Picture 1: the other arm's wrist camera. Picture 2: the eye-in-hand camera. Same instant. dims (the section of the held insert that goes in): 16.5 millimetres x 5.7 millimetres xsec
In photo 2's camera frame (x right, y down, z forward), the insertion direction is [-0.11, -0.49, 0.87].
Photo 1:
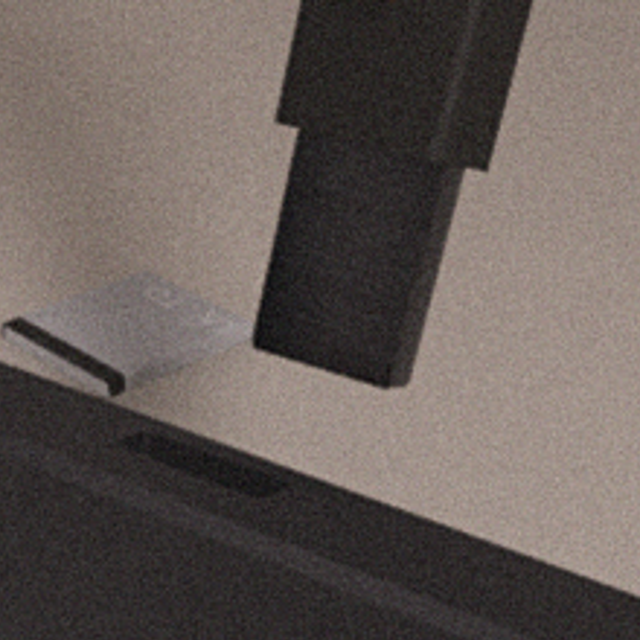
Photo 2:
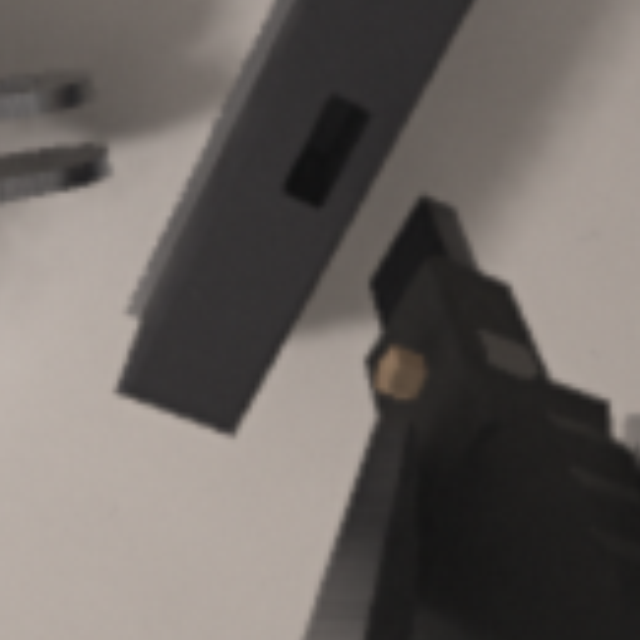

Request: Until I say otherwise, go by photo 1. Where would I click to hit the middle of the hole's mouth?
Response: (201, 463)
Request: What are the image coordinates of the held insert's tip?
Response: (328, 367)
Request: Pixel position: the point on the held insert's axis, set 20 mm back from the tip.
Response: (376, 166)
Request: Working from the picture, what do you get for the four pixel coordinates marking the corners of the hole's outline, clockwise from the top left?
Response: (110, 443), (148, 429), (293, 484), (259, 500)
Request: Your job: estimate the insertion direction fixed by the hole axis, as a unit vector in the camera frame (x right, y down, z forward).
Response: [-0.16, 0.86, 0.48]
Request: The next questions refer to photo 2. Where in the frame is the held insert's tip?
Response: (410, 244)
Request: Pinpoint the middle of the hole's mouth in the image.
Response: (326, 152)
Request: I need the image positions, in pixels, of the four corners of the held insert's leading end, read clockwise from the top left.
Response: (420, 193), (453, 207), (401, 293), (368, 280)
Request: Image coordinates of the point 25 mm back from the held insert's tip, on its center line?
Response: (442, 340)
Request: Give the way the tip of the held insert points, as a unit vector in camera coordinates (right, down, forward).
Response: [-0.25, -0.52, 0.82]
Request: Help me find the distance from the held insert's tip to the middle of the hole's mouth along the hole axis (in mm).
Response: 8.2 mm
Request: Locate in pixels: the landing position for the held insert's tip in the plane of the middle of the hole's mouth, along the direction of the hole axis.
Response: (409, 220)
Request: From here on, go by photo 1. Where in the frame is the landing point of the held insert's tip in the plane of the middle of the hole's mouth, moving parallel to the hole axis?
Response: (313, 443)
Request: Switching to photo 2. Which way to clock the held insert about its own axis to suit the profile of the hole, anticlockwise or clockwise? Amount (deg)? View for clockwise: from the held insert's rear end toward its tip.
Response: Anticlockwise, 1°
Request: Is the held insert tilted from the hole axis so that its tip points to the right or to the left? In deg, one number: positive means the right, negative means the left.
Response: -8
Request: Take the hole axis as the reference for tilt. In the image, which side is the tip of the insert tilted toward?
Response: Left
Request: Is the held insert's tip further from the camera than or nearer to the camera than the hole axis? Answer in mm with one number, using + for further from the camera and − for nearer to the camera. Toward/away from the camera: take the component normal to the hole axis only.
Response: +10.2
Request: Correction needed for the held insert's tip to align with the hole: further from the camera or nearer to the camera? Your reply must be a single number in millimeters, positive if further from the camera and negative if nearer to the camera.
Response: -10.2
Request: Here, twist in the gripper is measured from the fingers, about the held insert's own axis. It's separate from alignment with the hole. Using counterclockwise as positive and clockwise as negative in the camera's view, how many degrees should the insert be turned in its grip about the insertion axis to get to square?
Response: +32°
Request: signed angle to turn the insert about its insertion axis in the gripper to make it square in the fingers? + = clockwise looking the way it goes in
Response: -32°
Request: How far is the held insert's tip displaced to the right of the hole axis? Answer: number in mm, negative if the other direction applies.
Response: +12.5
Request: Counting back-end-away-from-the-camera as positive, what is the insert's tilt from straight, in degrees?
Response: 2 degrees
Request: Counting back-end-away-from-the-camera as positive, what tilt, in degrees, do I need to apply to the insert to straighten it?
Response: -2 degrees
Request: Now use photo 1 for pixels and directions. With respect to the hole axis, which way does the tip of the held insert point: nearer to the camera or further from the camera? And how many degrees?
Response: Nearer, 8°
